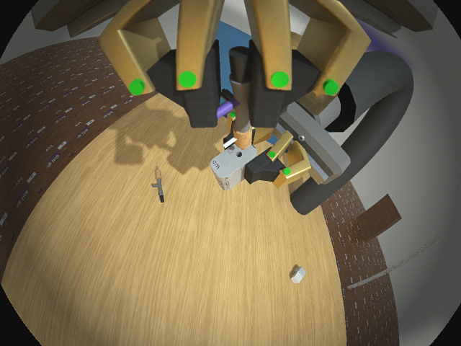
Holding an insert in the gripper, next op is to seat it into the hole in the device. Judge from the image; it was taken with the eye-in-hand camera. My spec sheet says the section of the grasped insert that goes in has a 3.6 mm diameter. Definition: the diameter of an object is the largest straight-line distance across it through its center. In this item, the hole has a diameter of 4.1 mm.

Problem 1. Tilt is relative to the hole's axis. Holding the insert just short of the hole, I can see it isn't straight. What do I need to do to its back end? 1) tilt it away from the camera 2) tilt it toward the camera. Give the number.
1
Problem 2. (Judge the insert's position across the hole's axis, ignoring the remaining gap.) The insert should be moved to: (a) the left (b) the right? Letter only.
a
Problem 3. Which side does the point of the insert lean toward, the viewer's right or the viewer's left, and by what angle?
The viewer's right, 2°
